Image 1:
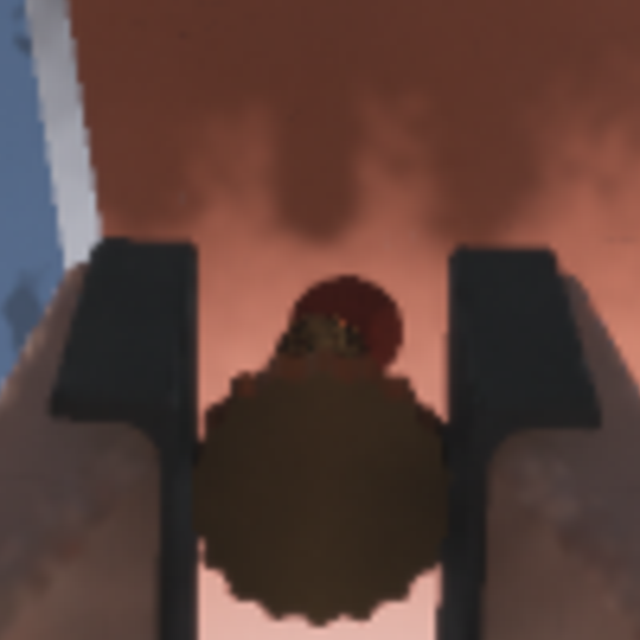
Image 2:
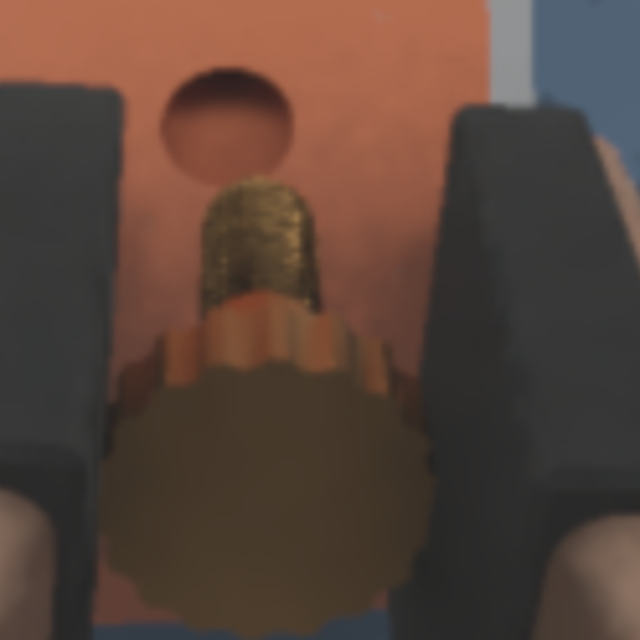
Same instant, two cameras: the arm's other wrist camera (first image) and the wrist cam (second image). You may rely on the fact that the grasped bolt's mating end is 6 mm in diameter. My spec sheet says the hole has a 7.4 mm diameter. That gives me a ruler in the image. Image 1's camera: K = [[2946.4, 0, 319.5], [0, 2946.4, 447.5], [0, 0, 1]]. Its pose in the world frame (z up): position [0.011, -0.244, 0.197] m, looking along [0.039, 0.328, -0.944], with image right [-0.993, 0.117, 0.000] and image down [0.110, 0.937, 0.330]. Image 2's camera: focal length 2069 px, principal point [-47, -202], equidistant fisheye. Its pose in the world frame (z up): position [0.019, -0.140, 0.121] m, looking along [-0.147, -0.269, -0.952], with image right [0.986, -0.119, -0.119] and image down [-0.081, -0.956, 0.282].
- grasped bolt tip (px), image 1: [320, 359]
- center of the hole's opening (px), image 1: [345, 331]
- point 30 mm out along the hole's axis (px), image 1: [350, 494]
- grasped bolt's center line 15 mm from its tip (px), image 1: [320, 442]
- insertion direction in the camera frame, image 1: [0.00, -0.33, 0.94]
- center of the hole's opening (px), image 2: [227, 128]
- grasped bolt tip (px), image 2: [258, 226]
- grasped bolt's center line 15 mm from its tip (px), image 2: [262, 382]
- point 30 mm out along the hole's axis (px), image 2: [228, 432]
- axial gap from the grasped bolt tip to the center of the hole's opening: 9.3 mm
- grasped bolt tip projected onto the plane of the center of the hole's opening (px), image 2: [255, 146]
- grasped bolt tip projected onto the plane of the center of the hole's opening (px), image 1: [320, 315]
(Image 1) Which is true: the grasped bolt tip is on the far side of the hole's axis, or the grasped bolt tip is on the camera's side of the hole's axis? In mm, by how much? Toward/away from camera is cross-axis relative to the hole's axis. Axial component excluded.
1.1 mm to the camera's side
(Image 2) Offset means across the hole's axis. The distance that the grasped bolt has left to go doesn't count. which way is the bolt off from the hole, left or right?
right
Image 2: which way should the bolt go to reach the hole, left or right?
left
